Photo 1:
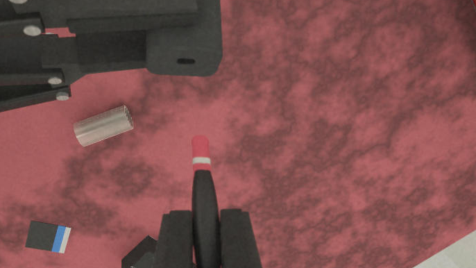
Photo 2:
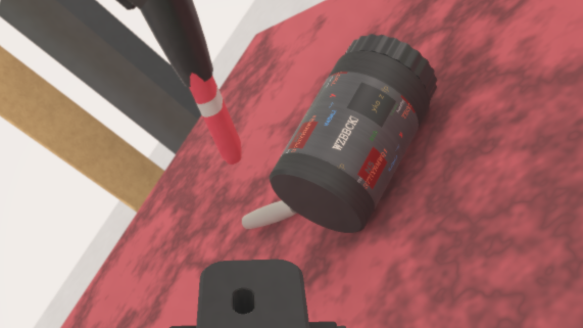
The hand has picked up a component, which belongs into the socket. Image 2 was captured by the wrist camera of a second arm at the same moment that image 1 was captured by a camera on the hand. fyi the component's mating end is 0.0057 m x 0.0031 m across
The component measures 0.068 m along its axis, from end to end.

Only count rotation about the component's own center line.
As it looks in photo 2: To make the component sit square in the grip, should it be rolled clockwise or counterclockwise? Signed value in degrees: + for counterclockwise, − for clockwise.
+11
